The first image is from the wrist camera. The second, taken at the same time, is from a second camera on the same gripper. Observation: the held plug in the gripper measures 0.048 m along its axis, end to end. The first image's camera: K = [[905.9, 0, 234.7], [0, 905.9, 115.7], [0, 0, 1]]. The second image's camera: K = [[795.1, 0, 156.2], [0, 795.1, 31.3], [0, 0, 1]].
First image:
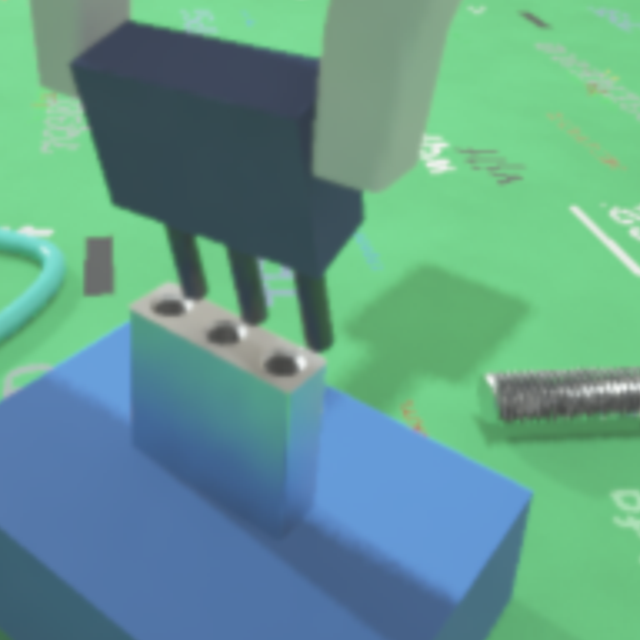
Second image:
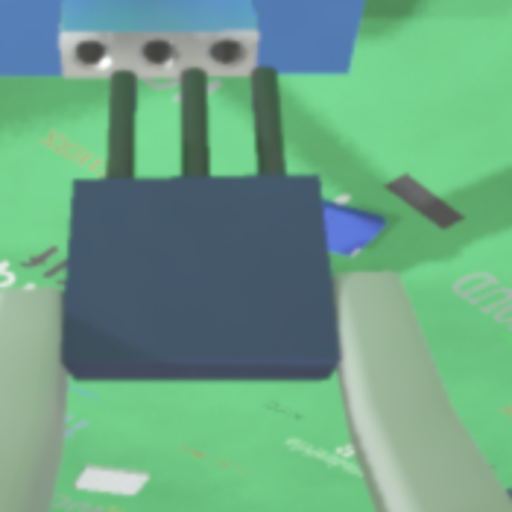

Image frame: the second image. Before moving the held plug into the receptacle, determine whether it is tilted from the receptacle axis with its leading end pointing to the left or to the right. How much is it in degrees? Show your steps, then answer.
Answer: Leading end at (193, 74)
30 mm back along its center line: (197, 245)
If it were straight, that would be at (203, 218)
The difference has a component of 6.5 px to the left
At about 6.84 px/mm, that's 6.5 / 6.84 = 1.0 mm
Its tail end leans asin(1.0 / 30) = 2° that way, so its leading end points to the right
Answer: 2° right
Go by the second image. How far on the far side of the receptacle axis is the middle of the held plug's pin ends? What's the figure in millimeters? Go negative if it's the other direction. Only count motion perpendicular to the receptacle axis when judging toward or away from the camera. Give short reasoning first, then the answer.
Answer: The second image: leading end at (193, 74), receptacle at (159, 54)
The first image: leading end at (254, 315), receptacle at (223, 332)
Let g be the gap along the axis, d the offset away from the second image's camera, and s the offset to the right in the second image
s ≈ 5.8 mm
In the second image it looks 3.5 mm out along the axis: 0.66 g + 0.75 d - 0.02 s = 3.5
In the first image it looks 2.8 mm out along the axis: 0.81 g - 0.47 d - 0.34 s = 2.8
Solving: g = 5.8 mm, d = -0.2 mm
Answer: -0.2
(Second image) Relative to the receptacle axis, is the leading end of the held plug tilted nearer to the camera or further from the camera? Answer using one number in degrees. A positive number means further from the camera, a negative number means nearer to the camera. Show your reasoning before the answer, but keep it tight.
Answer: Leading end at (193, 74)
30 mm back along its center line: (197, 245)
If it were straight, that would be at (203, 218)
The difference has a component of 34.1 px further from the camera
At about 4.14 px/mm, that's 34.1 / 4.14 = 8.2 mm
Its tail end leans asin(8.2 / 30) = 16° that way, so its leading end points nearer to the camera
Answer: -16
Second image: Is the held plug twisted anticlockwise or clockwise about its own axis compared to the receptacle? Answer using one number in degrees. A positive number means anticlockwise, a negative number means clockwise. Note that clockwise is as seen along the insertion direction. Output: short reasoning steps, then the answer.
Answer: Across its leading end, its midline runs from (111, 76) to (276, 72)
Matched to the receptacle, that would run from (110, 74) to (276, 75)
So it's rolled about 4° anticlockwise
Answer: 4
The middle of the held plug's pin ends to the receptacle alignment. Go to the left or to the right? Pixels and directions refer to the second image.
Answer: left
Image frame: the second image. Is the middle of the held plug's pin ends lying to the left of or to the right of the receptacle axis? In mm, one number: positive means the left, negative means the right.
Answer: -5.8
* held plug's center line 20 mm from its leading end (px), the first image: (235, 221)
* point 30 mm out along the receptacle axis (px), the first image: (228, 169)
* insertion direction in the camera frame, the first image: [-0.03, 0.93, 0.38]
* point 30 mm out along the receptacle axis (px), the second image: (161, 188)
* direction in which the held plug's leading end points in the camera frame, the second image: [0.01, -0.83, 0.56]
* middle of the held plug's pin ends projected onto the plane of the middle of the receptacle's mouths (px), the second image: (191, 52)
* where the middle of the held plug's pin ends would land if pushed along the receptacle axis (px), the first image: (253, 345)
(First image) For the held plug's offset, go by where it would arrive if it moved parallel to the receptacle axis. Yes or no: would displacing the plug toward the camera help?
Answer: No
